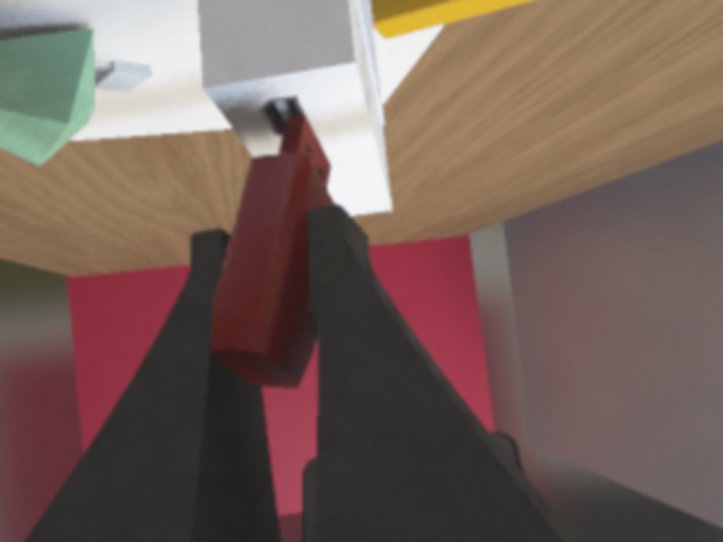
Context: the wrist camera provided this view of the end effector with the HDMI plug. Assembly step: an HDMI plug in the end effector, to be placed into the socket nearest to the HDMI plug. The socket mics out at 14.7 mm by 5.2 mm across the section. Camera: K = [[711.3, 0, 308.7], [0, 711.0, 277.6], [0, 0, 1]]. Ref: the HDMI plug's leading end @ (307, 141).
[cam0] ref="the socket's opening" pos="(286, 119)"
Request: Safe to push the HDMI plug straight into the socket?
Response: No. Swing the HDMI plug's tail end 15° right and 14° away from the camera, pivoting on its leading end. Turn it 10° clockwise, as seen from its tail end. Move the HDMI plug 3 mm left and 4 mm towards the camera. Then slide it straight in.
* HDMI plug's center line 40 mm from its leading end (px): (257, 366)
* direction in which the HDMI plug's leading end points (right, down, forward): [0.18, -0.89, 0.41]
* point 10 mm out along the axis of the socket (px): (291, 177)
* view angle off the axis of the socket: 66°
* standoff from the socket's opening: 2 mm
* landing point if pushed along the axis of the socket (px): (306, 128)
